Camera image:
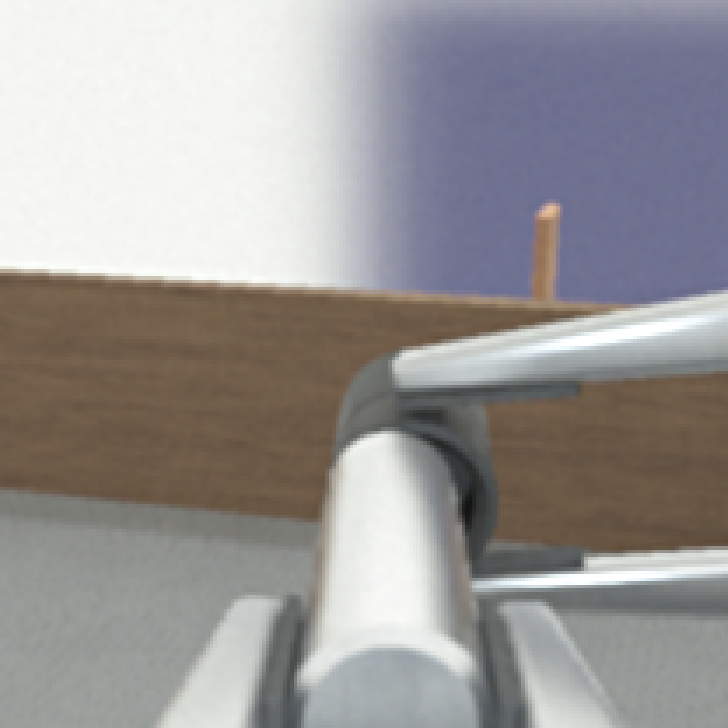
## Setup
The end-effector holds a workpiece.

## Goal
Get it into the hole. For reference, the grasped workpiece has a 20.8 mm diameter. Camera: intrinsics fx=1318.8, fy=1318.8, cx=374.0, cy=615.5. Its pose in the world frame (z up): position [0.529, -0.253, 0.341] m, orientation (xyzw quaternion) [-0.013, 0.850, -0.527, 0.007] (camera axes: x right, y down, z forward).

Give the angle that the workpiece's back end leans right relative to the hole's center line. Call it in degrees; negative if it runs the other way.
+1
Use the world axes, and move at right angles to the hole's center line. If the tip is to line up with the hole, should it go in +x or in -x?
-x
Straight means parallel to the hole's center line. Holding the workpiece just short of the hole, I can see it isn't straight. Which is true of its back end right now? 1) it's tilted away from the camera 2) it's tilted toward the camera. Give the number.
2
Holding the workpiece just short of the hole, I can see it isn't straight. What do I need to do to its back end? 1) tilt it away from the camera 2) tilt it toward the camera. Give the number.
1
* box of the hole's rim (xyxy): [347, 444, 476, 566]
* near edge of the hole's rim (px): (414, 444)
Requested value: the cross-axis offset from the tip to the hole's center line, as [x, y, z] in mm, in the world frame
[-3.5, 0.1, -3.9]
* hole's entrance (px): (411, 506)
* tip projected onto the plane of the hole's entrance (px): (391, 484)
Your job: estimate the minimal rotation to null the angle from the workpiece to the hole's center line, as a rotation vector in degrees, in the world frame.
[-4, 0, -1]
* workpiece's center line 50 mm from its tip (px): (390, 590)
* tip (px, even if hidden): (390, 492)
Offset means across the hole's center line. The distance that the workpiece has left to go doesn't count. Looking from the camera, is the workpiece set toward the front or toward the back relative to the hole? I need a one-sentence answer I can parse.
It is set toward the front.
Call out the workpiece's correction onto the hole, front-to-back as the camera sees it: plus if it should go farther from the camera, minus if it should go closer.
+3.8 mm
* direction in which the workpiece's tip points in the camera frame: [0.01, -0.34, 0.94]
